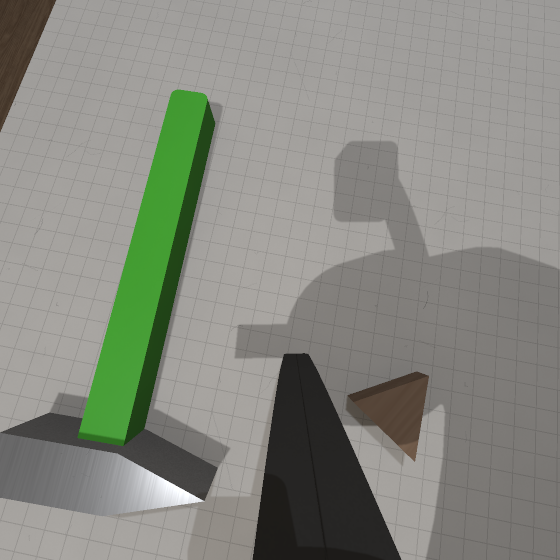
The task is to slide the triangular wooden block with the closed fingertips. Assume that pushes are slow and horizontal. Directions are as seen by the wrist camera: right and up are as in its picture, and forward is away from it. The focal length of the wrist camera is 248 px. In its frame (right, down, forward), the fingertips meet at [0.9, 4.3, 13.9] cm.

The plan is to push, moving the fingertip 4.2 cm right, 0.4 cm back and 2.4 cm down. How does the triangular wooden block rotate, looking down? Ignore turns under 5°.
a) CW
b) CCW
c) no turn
b

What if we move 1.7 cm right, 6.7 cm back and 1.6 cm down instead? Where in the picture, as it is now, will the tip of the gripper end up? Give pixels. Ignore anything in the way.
[370, 483]
